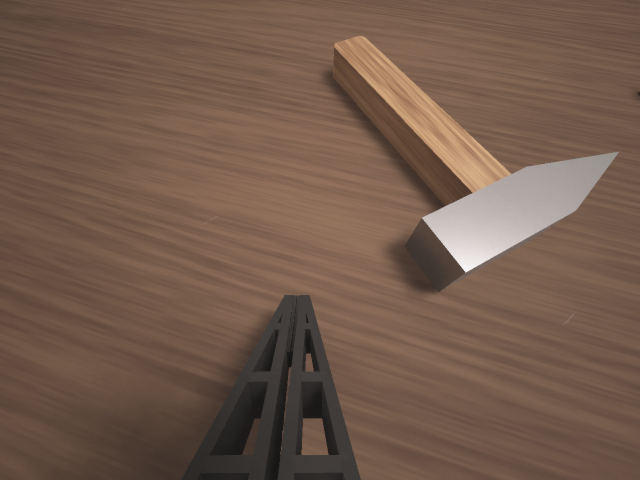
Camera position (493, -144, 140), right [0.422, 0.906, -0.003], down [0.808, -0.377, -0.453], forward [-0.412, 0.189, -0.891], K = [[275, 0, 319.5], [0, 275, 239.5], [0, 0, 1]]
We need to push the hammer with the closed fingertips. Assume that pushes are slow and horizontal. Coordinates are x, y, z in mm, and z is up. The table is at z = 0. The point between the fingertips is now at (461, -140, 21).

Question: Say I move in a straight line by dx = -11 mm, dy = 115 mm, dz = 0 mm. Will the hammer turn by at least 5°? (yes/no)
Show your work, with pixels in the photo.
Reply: The push goes from (297, 302) to (489, 191).
In the photo, it goes mostly right.
The center of mass is at (492, 208). Projected to the push's height, it's at (499, 201).
The push's line passes above the center of mass.
Pushing right, above the center of mass, turns it clockwise.
Answer: yes

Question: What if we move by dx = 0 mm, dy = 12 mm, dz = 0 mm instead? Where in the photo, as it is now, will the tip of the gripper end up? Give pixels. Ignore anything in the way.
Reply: (322, 290)

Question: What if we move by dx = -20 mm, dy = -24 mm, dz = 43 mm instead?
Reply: (189, 241)
